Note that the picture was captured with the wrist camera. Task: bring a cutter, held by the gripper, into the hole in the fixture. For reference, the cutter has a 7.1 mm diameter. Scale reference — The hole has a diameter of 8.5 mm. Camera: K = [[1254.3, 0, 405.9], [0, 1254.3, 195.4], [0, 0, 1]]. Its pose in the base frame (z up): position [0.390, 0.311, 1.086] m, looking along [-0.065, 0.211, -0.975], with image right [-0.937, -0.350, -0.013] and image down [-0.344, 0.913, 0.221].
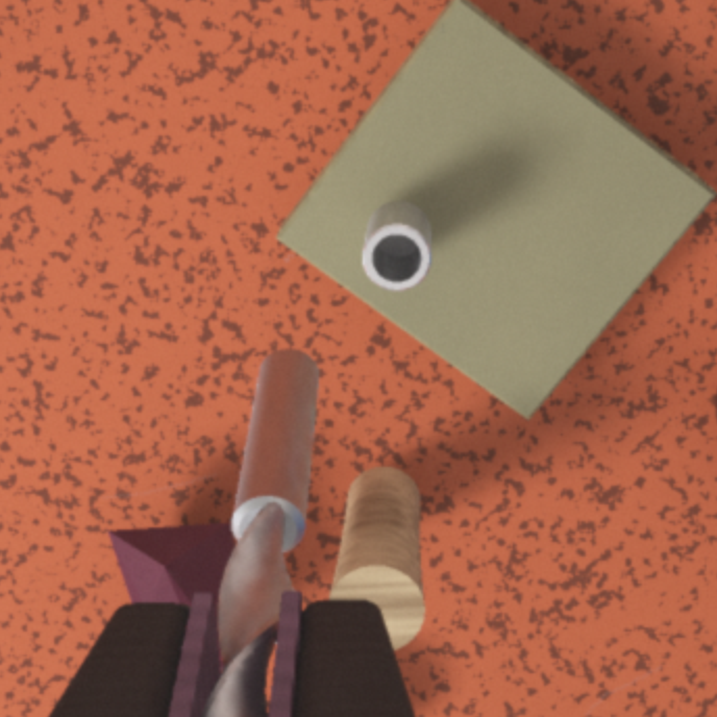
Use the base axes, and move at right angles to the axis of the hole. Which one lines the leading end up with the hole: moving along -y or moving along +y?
+y
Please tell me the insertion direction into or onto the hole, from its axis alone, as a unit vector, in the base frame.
[0.00, 0.00, -1.00]
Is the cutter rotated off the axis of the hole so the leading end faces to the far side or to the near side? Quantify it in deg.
near side, 11°
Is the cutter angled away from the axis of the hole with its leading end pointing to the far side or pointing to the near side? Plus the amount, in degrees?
near side, 11°
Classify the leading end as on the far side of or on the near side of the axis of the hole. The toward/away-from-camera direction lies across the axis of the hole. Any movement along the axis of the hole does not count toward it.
near side
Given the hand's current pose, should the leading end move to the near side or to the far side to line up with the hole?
far side
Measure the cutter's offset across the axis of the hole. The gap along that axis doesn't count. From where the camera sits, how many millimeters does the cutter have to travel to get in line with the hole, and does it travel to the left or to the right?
11.9 mm, to the right
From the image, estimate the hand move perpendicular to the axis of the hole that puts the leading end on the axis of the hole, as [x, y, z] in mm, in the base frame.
[-12.2, 0.6, 0.0]
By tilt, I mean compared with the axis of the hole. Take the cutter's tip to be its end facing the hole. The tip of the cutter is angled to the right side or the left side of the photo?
It is angled to the left side.
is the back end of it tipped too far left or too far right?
right
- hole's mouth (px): (396, 258)
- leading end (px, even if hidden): (289, 371)
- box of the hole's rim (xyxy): [371, 234, 421, 282]
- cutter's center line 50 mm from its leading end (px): (244, 699)
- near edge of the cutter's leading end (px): (293, 351)
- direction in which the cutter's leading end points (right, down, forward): [-0.01, -0.41, 0.91]
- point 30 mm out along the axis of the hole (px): (392, 313)
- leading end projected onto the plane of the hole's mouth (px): (330, 230)
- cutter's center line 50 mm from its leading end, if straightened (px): (223, 598)
